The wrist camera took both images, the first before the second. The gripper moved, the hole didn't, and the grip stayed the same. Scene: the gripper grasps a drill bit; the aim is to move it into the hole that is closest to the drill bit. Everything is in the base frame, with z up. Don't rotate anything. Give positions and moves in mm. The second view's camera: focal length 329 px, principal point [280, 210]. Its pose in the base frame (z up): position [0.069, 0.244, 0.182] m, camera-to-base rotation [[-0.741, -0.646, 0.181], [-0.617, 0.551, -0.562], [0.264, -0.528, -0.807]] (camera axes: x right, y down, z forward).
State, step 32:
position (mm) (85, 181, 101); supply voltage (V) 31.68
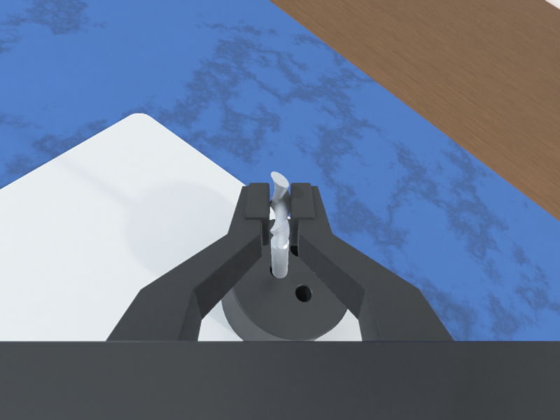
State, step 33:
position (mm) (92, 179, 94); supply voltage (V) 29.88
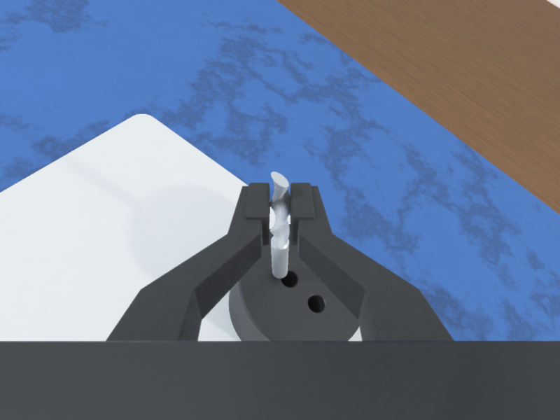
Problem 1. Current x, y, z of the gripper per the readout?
(92, 179, 94)
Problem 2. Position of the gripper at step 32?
(85, 181, 101)
